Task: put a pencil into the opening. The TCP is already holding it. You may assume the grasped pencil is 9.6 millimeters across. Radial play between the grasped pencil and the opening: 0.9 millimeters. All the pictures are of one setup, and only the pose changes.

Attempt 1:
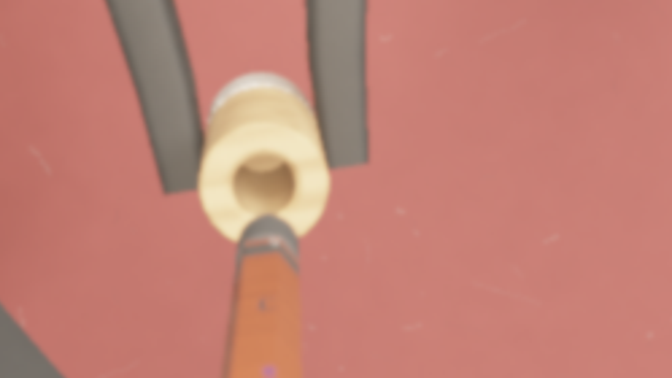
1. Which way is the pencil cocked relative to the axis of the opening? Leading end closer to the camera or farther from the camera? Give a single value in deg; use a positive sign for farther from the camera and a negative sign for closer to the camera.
1
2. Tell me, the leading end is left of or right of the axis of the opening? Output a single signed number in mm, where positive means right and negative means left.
0.3
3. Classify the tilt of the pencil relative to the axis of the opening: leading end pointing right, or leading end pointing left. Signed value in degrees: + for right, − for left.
2

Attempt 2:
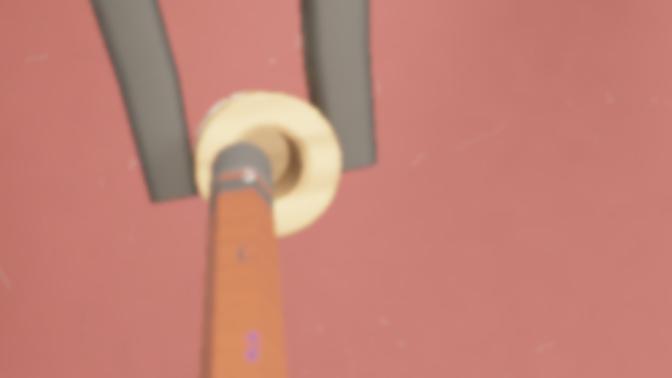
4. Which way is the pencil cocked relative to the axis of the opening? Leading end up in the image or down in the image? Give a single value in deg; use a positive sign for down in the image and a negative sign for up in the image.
-16
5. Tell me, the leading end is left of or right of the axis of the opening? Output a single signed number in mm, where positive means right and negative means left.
-4.4
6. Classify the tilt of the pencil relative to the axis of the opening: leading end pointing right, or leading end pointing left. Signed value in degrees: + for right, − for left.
2
